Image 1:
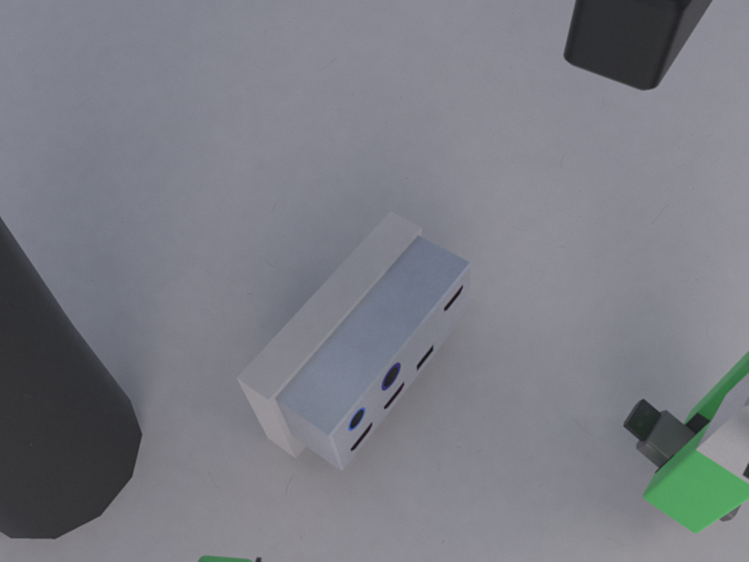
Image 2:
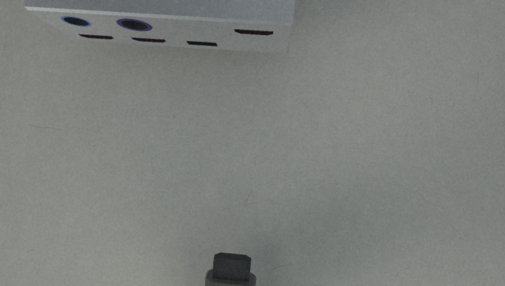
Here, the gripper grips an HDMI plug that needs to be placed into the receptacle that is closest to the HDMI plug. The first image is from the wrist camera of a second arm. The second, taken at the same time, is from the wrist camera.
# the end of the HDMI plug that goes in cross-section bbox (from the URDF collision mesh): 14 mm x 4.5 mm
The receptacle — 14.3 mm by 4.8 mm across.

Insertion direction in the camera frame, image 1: [-0.79, -0.45, 0.42]
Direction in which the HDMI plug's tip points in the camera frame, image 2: [0.09, -0.95, -0.30]
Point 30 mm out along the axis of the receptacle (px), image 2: (247, 112)
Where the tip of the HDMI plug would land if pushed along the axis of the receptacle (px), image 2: (250, 39)
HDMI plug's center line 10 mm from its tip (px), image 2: (230, 279)
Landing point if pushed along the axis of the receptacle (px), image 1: (451, 311)
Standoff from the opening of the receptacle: 83.6 mm
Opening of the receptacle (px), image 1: (453, 299)
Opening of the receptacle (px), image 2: (253, 32)
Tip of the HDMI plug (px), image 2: (232, 256)
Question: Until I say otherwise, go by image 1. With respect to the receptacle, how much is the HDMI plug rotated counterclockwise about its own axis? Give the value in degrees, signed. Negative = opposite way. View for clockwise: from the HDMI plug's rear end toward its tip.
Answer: -2.7
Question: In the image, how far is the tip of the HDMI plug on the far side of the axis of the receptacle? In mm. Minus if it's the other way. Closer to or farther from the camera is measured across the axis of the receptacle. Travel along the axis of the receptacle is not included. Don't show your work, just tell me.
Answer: +6.1
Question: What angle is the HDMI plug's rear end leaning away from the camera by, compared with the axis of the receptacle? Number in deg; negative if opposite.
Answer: +17.7
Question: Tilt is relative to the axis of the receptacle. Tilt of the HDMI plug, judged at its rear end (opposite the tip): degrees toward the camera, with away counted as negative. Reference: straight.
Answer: -17.7°
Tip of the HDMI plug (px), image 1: (631, 412)
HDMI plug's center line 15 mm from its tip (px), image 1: (662, 438)
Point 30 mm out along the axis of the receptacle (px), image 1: (514, 332)
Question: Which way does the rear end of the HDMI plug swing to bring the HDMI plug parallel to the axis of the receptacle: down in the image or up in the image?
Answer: Up
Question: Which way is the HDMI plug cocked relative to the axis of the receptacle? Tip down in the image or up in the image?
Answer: Up
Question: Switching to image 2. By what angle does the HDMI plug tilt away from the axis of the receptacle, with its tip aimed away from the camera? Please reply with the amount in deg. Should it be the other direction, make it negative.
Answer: -21.1
